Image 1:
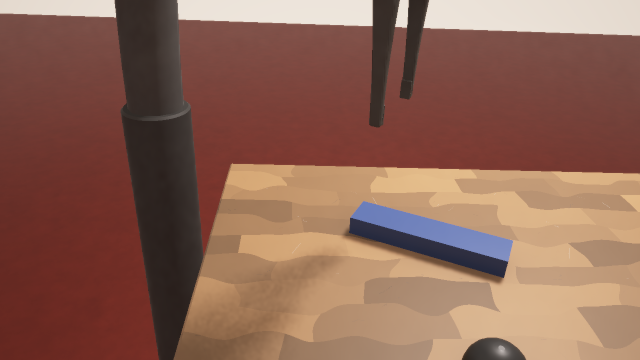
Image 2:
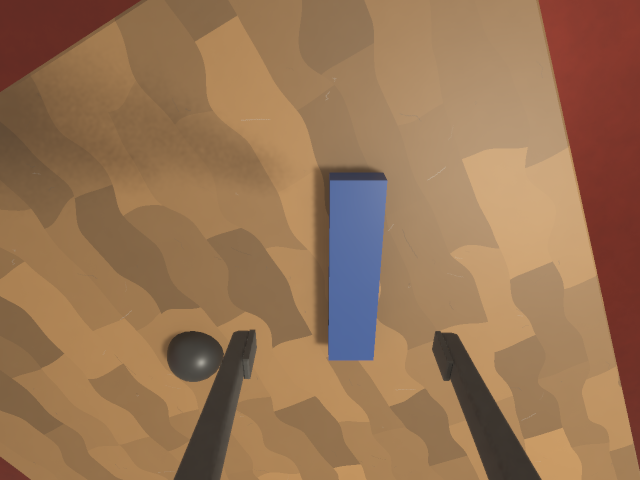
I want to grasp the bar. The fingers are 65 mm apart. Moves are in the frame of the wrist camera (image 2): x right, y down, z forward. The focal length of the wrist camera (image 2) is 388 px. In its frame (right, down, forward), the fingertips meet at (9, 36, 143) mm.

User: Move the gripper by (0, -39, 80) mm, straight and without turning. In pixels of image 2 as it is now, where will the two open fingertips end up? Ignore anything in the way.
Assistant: (279, 234) and (392, 235)

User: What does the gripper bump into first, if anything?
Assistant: Nothing

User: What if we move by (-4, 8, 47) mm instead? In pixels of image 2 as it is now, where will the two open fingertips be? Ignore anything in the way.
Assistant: (263, 331) and (397, 332)

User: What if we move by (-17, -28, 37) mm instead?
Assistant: (233, 258) and (373, 259)

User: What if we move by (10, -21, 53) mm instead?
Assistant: (292, 269) and (421, 271)
